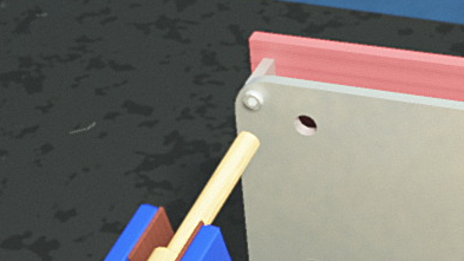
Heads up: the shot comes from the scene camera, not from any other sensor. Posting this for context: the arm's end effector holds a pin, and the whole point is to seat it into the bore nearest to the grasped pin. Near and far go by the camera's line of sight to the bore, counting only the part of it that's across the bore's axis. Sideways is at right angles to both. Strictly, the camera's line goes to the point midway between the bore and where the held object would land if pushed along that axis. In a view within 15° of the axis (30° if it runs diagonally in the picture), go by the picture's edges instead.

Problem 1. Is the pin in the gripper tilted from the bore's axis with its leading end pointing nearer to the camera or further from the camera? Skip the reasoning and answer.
nearer
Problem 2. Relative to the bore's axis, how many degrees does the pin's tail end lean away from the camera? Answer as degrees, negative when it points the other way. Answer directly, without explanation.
19
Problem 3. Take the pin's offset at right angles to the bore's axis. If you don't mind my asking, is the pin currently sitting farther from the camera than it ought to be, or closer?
farther
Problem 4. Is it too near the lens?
No
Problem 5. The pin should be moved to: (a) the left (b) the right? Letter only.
b
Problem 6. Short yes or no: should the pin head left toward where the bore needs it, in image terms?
No
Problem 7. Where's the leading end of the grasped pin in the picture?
(249, 139)
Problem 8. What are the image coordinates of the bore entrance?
(305, 125)
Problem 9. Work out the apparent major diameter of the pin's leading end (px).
23 px
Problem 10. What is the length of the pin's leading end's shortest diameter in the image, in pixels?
12 px
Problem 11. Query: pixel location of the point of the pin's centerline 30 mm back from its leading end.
(190, 232)
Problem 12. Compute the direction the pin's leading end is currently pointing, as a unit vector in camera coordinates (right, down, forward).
[0.47, -0.73, 0.49]
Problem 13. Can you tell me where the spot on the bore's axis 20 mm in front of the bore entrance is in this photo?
(277, 170)
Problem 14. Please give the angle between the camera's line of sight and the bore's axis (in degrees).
39°
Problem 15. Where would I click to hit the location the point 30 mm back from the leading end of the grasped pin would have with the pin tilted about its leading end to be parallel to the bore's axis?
(201, 210)
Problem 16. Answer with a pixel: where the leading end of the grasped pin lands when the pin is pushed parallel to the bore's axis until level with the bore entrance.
(260, 122)
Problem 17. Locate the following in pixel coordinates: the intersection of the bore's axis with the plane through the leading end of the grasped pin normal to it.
(294, 143)
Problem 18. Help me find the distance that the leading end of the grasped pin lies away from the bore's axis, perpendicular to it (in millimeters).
12 mm
